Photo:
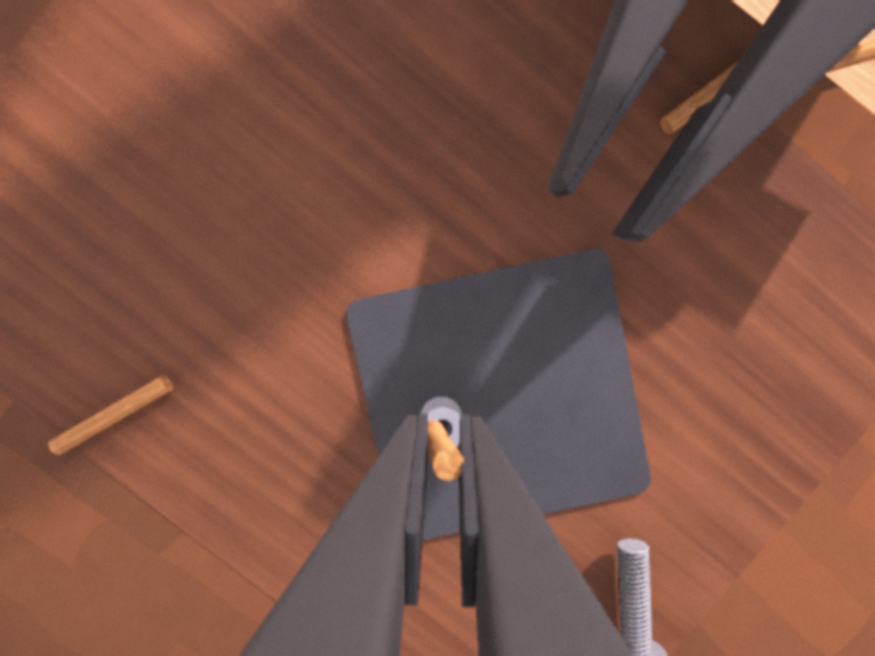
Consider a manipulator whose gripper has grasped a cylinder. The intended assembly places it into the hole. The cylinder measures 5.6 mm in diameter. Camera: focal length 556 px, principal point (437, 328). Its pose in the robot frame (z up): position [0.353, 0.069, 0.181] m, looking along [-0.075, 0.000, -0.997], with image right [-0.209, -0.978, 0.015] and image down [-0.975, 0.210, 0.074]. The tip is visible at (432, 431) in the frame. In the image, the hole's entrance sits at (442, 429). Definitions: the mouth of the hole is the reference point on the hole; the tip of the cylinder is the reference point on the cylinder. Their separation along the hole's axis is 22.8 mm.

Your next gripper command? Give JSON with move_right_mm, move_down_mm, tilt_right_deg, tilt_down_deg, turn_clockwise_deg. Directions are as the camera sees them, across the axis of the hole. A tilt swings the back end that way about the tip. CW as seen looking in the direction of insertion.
{"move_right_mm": 3.1, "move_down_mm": 5.6, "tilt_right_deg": -4, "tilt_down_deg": 7, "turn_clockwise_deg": 0}

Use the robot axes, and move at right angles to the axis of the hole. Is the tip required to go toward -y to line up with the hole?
Yes

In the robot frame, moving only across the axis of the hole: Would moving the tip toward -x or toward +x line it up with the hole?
-x

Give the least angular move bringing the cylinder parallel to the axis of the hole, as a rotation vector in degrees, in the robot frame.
[-5, -6, 0]

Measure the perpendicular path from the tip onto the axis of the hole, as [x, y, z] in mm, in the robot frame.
[-6.1, -1.9, 0.0]
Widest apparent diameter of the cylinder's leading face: 22 px
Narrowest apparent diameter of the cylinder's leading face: 22 px
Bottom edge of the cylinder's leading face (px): (432, 442)
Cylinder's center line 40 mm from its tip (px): (447, 462)
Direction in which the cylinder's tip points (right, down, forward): [-0.08, 0.04, 1.00]
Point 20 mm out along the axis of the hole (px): (444, 449)
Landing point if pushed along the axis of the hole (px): (432, 411)
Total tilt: 8°
